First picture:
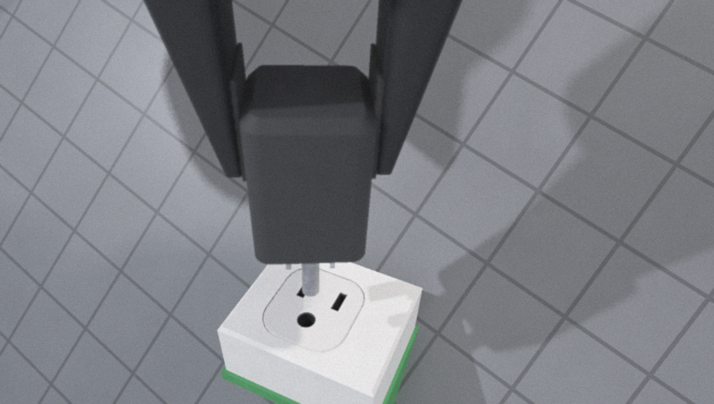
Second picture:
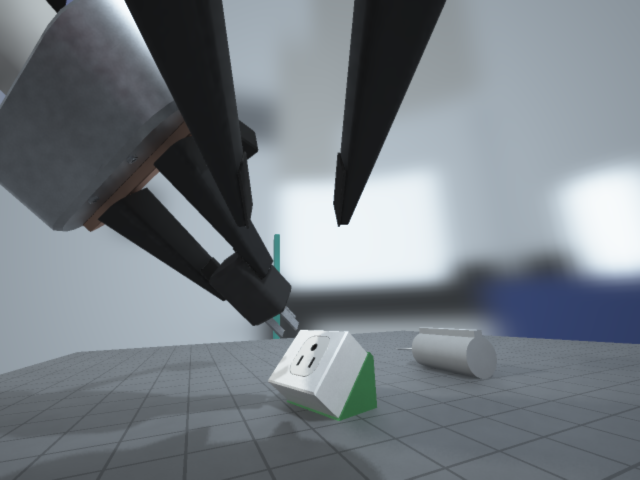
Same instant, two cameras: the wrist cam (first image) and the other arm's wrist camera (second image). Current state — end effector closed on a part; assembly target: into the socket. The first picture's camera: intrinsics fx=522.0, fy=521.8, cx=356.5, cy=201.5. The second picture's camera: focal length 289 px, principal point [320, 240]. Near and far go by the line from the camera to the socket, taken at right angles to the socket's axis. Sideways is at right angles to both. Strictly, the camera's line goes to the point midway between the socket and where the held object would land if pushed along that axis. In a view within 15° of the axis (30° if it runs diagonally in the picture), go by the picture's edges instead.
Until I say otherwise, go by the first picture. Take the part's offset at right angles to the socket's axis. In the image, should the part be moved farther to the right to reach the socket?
Yes

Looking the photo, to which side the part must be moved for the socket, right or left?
Right

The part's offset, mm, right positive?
-1.1 mm

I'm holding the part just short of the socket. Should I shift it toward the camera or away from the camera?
I should shift it away from the camera.

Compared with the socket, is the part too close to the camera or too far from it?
Too close

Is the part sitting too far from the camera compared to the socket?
No

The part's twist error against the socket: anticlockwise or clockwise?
The twist error is anticlockwise.
